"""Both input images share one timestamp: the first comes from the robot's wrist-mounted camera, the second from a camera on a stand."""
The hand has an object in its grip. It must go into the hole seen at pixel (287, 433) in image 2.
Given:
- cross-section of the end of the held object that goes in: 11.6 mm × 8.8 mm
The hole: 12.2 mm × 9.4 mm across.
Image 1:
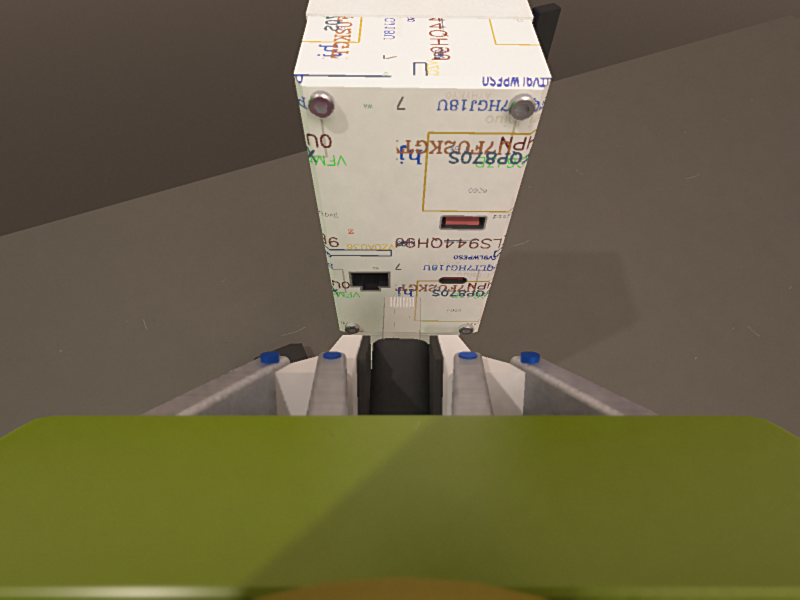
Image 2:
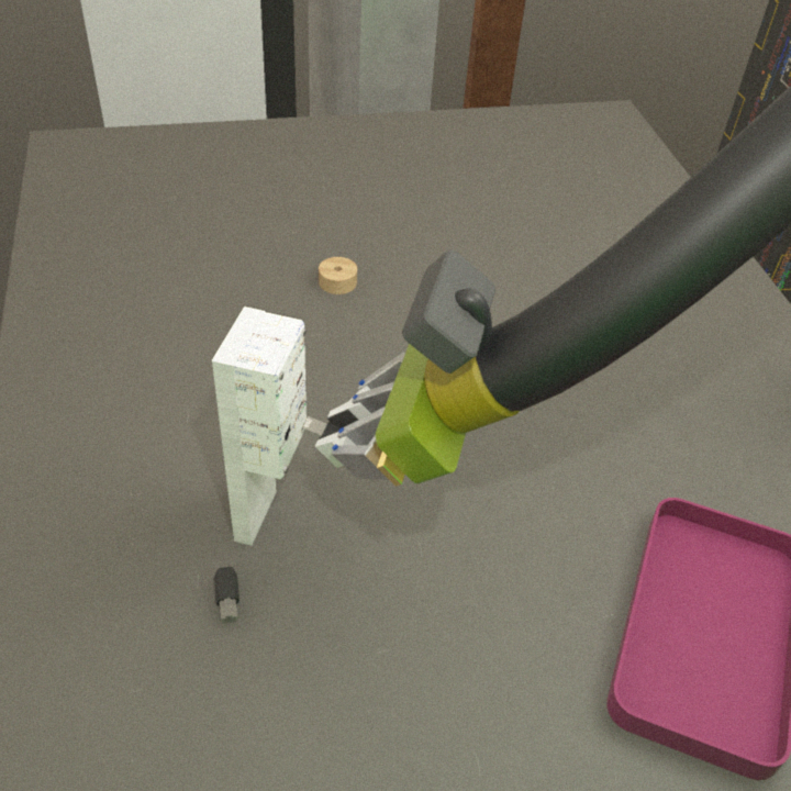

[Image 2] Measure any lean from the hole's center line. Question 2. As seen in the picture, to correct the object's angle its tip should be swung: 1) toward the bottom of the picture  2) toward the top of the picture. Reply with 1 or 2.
1

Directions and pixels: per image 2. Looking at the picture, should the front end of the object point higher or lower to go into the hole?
lower

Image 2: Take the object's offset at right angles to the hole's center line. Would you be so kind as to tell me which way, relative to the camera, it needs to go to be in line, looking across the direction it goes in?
Toward the camera

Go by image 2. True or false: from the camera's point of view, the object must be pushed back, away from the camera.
False

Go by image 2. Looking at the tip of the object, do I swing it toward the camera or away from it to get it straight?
Away

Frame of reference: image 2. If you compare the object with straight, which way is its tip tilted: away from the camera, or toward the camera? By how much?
Toward the camera, 7 degrees

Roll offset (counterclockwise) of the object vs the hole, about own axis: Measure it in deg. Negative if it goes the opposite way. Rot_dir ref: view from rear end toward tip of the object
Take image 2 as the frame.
1

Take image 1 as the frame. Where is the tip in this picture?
(402, 300)

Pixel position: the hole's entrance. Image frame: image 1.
(370, 279)

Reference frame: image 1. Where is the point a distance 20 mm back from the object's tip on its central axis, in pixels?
(400, 359)

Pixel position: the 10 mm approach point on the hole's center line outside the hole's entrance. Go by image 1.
(368, 304)

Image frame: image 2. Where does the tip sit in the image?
(304, 424)

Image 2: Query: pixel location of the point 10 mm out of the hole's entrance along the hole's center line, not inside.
(300, 436)

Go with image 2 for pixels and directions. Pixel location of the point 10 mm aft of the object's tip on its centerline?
(317, 429)

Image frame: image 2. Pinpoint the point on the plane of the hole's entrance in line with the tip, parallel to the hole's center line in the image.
(292, 422)

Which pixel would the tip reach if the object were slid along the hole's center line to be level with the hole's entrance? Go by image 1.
(402, 279)
